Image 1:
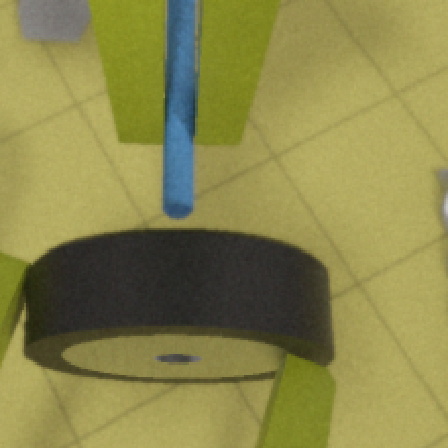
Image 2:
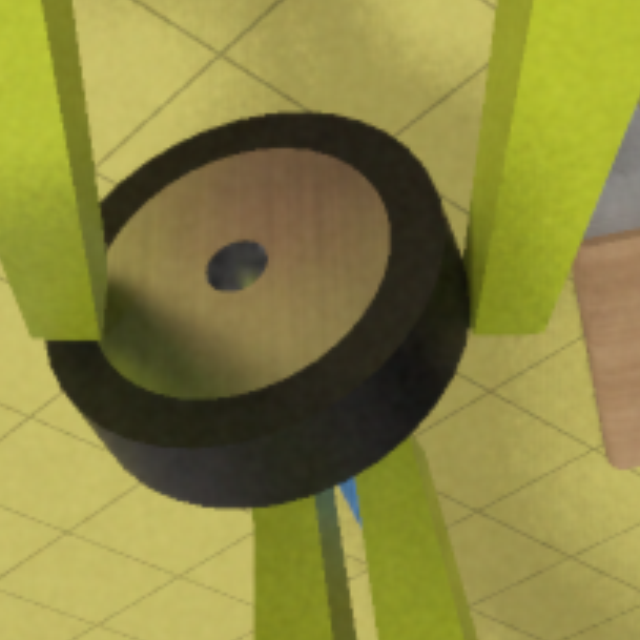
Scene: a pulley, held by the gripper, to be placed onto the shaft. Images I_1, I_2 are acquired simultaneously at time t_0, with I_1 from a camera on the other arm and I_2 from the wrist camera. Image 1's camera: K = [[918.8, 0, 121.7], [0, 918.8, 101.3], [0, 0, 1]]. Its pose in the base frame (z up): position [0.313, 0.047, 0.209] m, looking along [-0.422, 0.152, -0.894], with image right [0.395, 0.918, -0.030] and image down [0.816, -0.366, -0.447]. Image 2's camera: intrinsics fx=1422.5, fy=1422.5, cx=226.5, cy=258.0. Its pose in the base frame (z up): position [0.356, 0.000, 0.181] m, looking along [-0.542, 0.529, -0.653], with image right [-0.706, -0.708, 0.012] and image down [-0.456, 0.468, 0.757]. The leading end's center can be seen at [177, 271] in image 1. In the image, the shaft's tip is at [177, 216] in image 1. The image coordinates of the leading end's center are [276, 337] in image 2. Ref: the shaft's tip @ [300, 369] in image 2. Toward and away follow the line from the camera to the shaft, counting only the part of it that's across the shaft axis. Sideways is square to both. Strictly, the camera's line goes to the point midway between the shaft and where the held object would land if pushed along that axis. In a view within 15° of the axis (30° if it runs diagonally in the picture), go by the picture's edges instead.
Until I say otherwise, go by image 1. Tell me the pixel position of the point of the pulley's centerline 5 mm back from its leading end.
[177, 317]

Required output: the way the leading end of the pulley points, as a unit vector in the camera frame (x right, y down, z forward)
[0.02, -0.90, 0.43]

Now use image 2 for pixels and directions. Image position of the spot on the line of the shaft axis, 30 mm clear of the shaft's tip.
[174, 127]

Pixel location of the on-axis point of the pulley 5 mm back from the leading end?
[255, 300]

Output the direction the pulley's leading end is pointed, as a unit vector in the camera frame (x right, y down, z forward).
[0.35, 0.62, 0.70]

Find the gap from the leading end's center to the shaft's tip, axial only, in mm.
6.8

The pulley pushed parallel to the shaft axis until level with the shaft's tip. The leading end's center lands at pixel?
[300, 384]

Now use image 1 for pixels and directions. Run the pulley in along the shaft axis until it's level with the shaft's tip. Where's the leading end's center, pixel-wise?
[178, 211]

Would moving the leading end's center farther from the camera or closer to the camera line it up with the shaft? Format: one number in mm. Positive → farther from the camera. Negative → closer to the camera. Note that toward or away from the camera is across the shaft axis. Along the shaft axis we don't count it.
1.5

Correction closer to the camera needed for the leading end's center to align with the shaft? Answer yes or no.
no

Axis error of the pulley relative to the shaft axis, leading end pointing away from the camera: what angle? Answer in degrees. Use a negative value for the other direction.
0
